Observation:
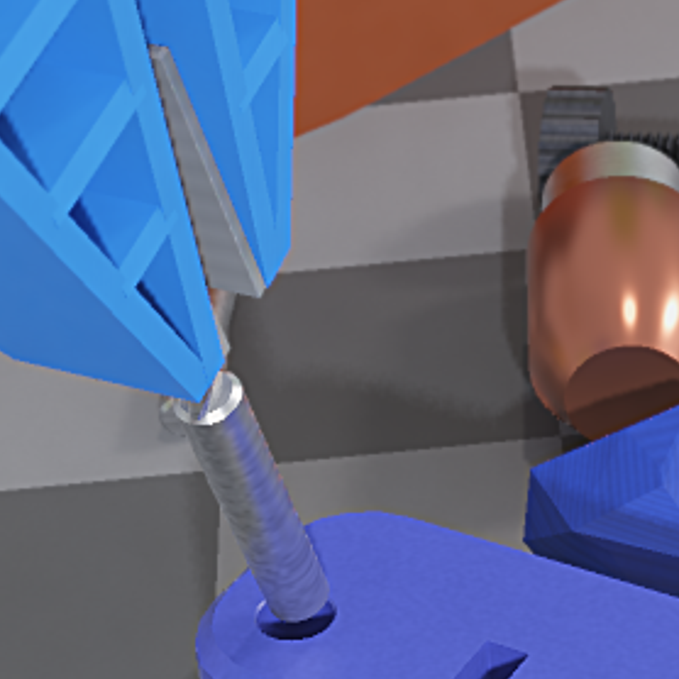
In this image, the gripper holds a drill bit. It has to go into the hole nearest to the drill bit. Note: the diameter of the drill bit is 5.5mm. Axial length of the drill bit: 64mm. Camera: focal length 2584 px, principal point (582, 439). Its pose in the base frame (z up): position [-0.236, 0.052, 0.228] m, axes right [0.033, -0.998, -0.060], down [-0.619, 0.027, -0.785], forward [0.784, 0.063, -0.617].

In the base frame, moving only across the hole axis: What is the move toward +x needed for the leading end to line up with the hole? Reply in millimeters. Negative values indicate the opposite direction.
0

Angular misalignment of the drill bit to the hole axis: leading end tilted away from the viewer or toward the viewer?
away

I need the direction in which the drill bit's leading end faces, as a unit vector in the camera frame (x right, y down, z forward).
[0.17, 0.60, 0.78]

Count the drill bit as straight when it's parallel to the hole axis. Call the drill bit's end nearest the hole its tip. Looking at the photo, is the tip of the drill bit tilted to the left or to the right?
To the right.

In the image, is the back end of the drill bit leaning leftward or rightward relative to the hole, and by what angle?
Leftward, 11°

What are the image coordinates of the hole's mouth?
(295, 614)

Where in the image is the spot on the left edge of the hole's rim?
(256, 618)

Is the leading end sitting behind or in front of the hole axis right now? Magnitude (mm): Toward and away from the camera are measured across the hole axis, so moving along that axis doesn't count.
0 mm

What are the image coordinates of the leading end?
(299, 598)

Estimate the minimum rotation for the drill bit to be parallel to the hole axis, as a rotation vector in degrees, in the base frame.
[8, 18, 0]

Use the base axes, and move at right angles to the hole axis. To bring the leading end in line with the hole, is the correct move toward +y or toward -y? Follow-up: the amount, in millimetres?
+y, 1 mm

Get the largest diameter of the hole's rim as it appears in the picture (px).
78 px

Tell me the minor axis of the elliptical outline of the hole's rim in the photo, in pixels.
48 px

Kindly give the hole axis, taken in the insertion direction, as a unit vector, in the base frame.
[-0.07, 0.03, -1.00]

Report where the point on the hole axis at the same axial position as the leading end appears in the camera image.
(293, 596)

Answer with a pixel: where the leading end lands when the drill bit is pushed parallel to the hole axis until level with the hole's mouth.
(301, 615)

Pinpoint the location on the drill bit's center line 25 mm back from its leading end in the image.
(219, 423)
